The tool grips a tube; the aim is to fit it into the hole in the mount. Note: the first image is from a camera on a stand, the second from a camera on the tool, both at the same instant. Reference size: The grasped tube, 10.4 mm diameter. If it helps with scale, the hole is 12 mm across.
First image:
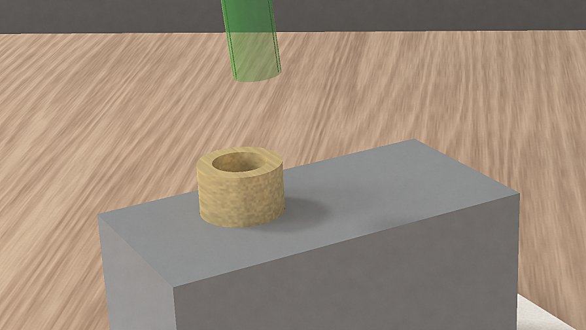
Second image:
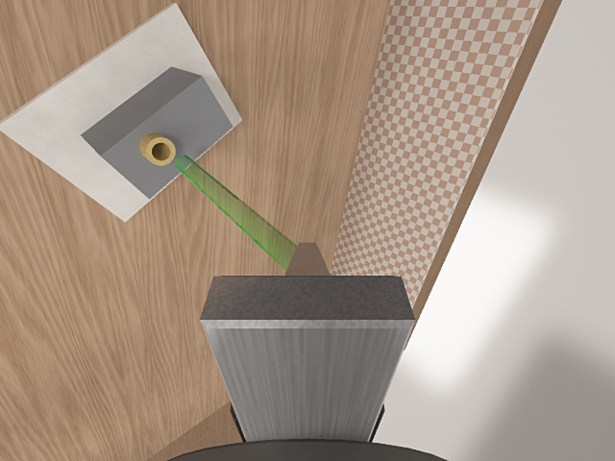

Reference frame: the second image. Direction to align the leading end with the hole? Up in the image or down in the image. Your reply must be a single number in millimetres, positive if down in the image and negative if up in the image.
-3
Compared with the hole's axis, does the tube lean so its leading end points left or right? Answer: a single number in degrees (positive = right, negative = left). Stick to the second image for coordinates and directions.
5
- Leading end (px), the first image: (257, 74)
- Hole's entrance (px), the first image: (239, 161)
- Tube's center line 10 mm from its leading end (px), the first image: (250, 28)
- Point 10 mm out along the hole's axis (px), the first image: (236, 118)
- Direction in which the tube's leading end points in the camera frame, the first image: [0.13, 0.93, 0.34]
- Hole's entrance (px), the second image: (161, 151)
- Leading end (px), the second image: (183, 162)
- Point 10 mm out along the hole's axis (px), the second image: (167, 156)
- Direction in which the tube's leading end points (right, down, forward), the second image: [-0.62, -0.46, 0.64]
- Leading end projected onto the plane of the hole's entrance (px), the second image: (169, 153)
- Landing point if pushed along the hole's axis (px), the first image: (262, 164)
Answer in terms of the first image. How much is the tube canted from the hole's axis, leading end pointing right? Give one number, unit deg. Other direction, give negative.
5
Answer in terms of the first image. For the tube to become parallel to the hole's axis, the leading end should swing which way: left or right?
Left
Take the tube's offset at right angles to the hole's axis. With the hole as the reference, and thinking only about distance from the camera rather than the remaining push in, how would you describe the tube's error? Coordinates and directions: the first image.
Closer to the camera than the target
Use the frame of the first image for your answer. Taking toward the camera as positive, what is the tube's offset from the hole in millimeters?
2 mm
